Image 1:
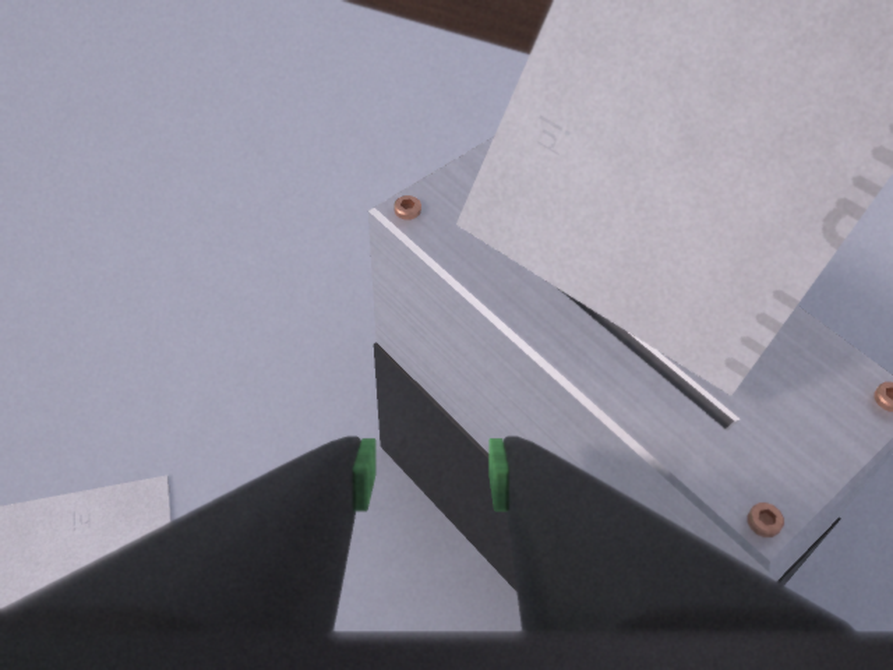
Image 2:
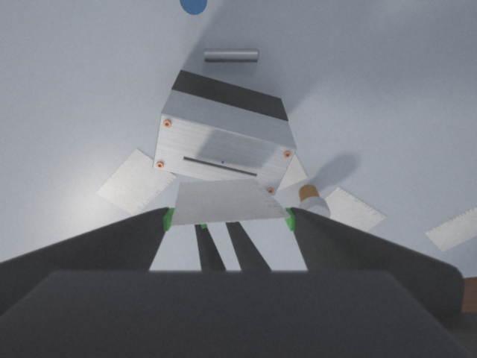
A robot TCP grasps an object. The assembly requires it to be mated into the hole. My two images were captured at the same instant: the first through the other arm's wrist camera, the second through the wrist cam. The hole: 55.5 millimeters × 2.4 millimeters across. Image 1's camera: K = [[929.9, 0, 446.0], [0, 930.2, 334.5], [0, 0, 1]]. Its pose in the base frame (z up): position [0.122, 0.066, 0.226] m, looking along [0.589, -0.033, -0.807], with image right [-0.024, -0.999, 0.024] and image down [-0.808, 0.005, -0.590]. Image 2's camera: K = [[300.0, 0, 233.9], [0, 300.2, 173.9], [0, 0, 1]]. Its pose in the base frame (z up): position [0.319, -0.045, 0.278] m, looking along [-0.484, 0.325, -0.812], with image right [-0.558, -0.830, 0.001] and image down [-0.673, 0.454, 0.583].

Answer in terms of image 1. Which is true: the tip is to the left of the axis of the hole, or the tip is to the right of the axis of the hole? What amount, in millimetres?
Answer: 3.7 mm left
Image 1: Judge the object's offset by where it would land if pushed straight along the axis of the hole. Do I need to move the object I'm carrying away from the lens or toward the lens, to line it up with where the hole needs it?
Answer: I need to move it away from the lens.
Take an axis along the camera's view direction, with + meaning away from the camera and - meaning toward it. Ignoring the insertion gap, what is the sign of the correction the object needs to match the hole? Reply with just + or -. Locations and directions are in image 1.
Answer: +
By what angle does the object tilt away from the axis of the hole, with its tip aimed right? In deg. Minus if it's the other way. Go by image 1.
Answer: -14
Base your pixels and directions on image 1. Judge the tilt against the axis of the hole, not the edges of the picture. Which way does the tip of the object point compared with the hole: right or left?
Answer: Left
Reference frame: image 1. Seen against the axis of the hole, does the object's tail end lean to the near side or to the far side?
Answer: far side
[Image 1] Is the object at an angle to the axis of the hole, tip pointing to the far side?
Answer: no
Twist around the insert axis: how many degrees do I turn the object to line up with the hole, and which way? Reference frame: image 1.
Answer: 16°, clockwise
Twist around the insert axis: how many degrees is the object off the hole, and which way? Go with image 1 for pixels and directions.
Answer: 16°, counterclockwise
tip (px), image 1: (589, 306)
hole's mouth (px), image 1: (607, 320)
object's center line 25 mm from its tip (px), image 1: (660, 180)
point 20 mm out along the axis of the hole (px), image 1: (628, 245)
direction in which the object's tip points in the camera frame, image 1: [-0.35, 0.76, 0.55]
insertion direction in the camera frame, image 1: [-0.02, 0.59, 0.81]
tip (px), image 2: (218, 181)
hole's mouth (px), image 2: (221, 167)
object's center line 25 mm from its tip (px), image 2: (220, 189)
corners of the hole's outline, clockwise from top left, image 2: (184, 157), (257, 174), (256, 176), (183, 159)
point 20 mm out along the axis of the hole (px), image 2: (220, 183)
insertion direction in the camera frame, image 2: [0.00, -0.58, 0.81]
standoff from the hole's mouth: 8.9 mm
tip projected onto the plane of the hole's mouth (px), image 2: (218, 173)
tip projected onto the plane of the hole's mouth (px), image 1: (581, 338)
